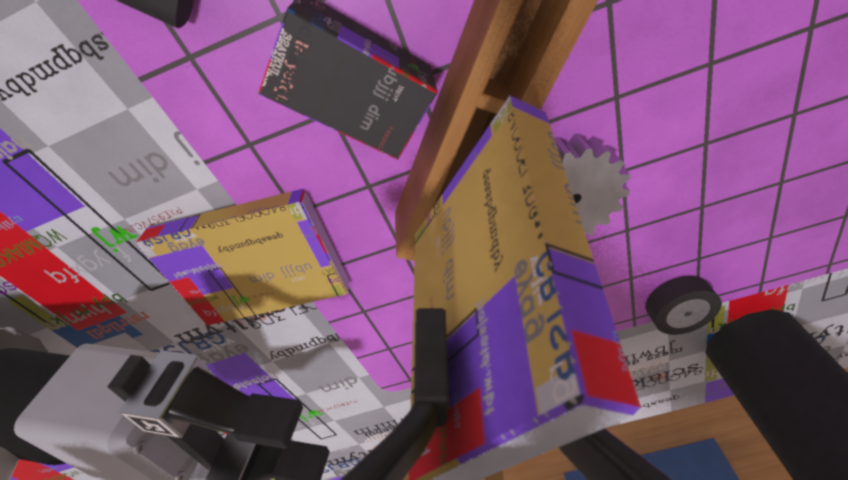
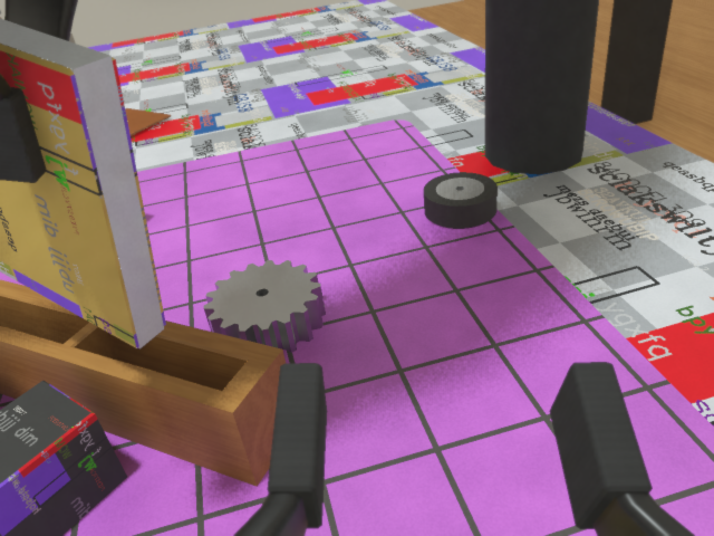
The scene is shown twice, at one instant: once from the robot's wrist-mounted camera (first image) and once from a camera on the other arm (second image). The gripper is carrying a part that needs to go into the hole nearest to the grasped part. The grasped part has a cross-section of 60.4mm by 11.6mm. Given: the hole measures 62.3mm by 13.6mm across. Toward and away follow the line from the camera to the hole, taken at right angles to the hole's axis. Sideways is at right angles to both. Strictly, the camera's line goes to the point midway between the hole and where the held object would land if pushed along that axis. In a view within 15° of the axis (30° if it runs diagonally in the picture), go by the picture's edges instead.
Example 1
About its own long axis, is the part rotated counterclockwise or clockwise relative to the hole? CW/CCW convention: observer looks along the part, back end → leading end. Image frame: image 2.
clockwise
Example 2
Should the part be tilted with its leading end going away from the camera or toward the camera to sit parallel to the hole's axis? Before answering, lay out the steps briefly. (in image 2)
If it were straight, the part would be seen about 60° from end-on
It's seen about 50° from end-on
Its back end leans 60 - 50 = 10° toward the camera, so its leading end points away from the camera
Answer: toward
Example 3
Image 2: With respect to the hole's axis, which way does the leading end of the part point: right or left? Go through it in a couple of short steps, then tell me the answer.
Leading end at x=79, y=298
50 mm back along its center line: x=35, y=154
If it were straight, that would be at x=9, y=147
The difference has a component of 21.9 px right
At about 4.25 px/mm, that's 21.9 / 4.25 = 5.2 mm
Its back end leans asin(5.2 / 50) = 6° that way, so its leading end points left
Answer: left
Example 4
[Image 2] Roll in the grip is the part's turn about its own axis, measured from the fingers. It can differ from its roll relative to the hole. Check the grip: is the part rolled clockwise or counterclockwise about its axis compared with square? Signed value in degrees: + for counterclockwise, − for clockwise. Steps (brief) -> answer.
Across its leading end, its midline runs from x=66, y=307 to x=92, y=290
Square in the fingers, that would run from x=72, y=309 to x=86, y=288
So it's rolled about 26° clockwise
Answer: -26
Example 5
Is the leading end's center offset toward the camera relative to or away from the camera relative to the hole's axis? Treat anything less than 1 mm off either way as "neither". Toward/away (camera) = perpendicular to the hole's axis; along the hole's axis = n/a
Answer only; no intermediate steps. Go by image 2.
away
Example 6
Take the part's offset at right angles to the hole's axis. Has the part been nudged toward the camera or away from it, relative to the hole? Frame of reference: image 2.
Away from it
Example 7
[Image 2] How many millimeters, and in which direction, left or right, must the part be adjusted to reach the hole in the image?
14.6 mm, right
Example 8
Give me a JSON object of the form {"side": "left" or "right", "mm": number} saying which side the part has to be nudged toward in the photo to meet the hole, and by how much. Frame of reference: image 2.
{"side": "right", "mm": 14.6}
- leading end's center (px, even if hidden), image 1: x=471, y=179
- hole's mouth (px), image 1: x=460, y=188
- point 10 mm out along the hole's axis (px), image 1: x=464, y=203
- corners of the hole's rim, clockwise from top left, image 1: x=477, y=108, x=512, y=119, x=447, y=252, x=417, y=245
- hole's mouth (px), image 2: x=156, y=352
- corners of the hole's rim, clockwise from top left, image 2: x=73, y=345, x=102, y=321, x=246, y=359, x=221, y=389
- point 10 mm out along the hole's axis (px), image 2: x=147, y=328
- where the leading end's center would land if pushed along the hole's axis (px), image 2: x=105, y=354
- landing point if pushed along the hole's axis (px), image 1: x=461, y=146
